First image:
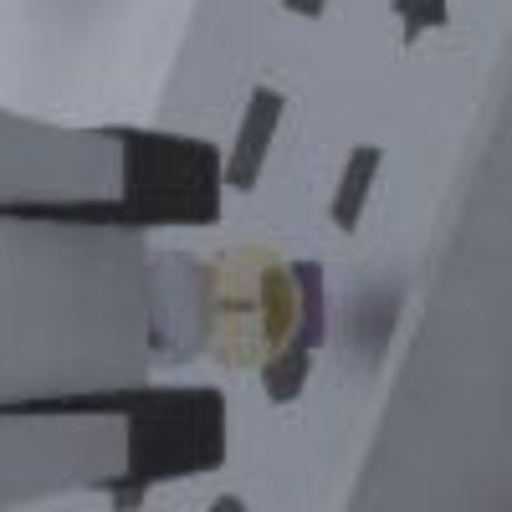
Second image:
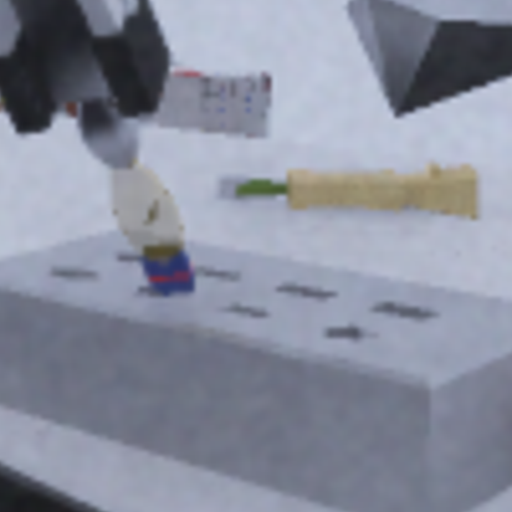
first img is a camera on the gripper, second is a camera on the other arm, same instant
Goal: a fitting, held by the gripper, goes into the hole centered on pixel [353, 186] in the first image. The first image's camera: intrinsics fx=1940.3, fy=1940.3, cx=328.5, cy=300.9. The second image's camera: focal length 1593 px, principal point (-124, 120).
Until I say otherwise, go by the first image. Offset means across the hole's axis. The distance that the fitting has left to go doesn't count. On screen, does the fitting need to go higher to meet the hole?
Yes
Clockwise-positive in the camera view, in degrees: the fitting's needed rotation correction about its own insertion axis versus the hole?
23°
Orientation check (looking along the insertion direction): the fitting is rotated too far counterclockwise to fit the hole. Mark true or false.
True
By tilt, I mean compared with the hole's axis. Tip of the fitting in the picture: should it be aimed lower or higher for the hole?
lower
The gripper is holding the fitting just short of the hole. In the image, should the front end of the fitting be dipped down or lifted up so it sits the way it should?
down
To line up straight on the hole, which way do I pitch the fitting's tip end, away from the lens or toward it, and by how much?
Toward the lens, 32°
